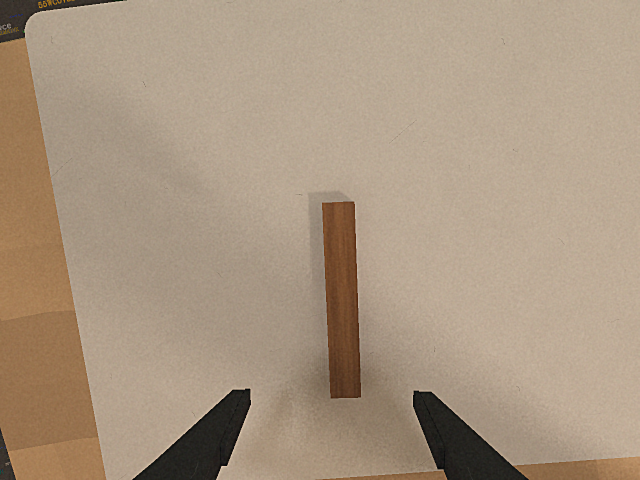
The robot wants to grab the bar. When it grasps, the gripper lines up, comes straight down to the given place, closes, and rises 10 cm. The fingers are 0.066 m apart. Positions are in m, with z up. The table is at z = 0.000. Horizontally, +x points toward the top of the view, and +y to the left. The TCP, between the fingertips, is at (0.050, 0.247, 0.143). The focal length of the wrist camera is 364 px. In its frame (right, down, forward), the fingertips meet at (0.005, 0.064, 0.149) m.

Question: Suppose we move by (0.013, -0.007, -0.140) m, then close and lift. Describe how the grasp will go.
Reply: It's held firmly, and lifts cleanly.

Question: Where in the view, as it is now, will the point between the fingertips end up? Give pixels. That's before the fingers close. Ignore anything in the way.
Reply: (339, 284)
